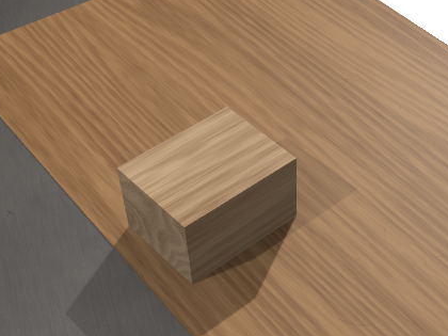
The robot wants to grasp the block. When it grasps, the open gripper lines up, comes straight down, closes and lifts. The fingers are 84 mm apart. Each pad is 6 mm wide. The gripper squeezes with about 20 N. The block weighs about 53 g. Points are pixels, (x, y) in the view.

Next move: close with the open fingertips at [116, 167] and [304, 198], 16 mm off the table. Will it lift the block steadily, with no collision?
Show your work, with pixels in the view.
Way in: clear.
The fingers overlap it by 19 mm from their tips.
Width at the pads: 53 mm
Once gripped, the pads press on it about 25° from head-on.
Weight: about 53 g
Center of mass: [210, 192], 10 mm horizontally from the middle of where it's gripped
The pads can hold that.
Answer: Yes
